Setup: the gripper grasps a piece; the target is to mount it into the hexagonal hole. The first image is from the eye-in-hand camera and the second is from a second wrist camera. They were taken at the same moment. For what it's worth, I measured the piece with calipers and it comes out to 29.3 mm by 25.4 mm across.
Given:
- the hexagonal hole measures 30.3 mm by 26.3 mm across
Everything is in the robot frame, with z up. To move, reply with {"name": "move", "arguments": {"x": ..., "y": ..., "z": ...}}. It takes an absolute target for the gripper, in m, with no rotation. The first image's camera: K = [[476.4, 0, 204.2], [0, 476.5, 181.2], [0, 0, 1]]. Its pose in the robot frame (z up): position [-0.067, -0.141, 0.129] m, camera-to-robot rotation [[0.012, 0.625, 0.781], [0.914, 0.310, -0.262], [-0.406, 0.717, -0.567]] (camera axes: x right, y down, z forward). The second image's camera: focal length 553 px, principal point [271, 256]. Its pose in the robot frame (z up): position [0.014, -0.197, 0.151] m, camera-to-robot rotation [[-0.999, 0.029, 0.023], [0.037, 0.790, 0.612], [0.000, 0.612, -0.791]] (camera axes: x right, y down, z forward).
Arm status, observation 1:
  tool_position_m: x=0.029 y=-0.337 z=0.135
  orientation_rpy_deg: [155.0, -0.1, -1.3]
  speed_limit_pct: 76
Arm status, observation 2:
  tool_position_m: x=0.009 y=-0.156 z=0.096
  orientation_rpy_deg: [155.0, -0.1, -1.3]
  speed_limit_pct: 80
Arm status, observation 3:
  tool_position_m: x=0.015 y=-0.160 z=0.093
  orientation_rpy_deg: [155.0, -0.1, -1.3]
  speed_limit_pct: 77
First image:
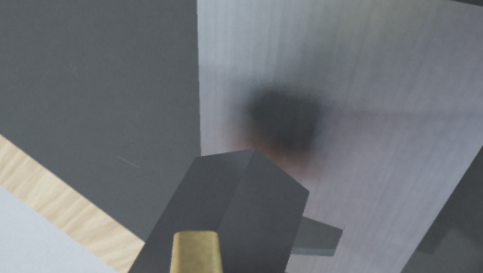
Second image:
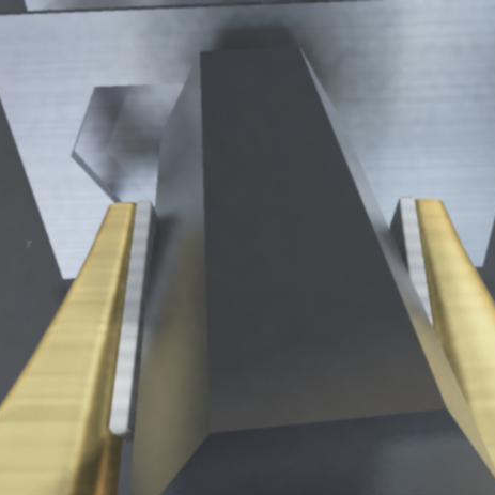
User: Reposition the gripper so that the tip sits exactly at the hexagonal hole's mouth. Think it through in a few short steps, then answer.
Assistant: Now at x=0.015 y=-0.160 z=0.093
Move by x=0.020 y=0.009 z=-0.010
x: 0.015 + 0.020 = 0.035
y: -0.160 + 0.009 = -0.151
z: 0.093 - 0.010 = 0.083
Answer: {"name": "move", "arguments": {"x": 0.035, "y": -0.151, "z": 0.083}}
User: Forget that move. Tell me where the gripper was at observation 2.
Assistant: x=0.009 y=-0.156 z=0.096
